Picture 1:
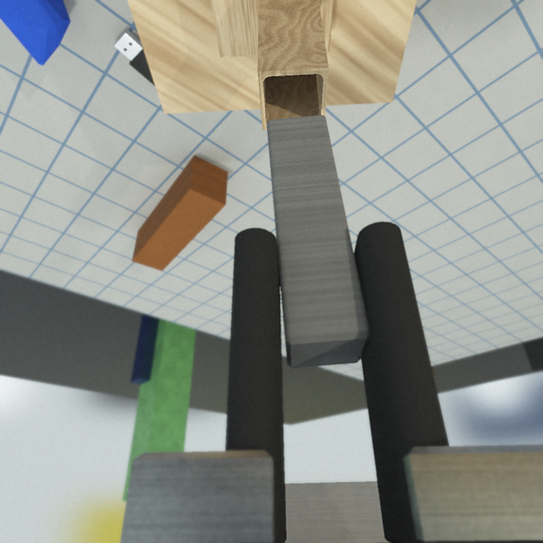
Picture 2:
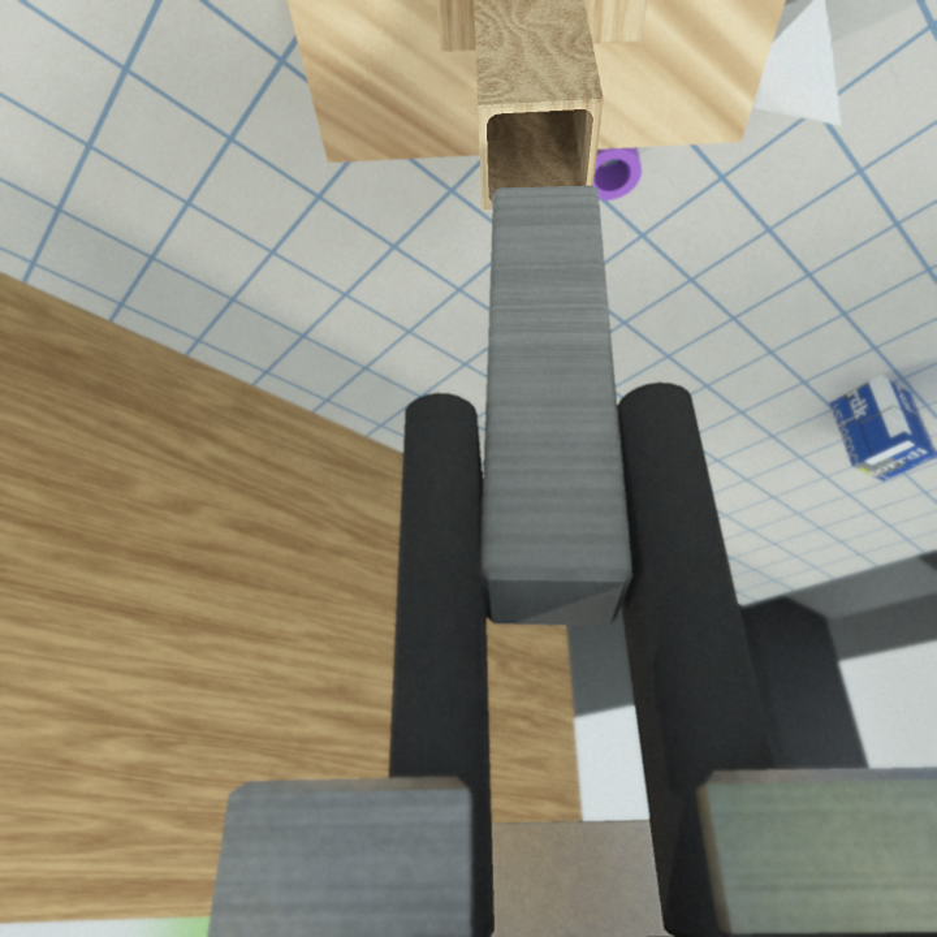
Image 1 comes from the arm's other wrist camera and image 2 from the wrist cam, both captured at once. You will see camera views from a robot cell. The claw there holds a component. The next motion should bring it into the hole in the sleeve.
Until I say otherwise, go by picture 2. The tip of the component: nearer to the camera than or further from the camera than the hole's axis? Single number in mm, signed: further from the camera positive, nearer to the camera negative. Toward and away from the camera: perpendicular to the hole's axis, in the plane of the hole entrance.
+0.1

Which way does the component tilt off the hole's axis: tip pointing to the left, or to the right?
right

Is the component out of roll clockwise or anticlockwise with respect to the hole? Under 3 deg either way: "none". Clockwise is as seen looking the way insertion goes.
none
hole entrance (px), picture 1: (293, 102)
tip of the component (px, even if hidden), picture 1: (296, 139)
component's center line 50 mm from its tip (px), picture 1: (320, 316)
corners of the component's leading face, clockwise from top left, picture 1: (269, 120), (322, 115), (320, 156), (272, 160)
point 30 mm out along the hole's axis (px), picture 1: (298, 182)
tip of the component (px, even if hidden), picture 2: (544, 226)
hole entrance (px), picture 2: (538, 160)
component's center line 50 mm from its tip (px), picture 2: (551, 537)
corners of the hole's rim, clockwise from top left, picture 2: (486, 114), (594, 108), (584, 200), (488, 205)
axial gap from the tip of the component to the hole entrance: 15.3 mm
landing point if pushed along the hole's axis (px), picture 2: (537, 161)
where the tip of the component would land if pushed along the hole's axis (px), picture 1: (293, 101)
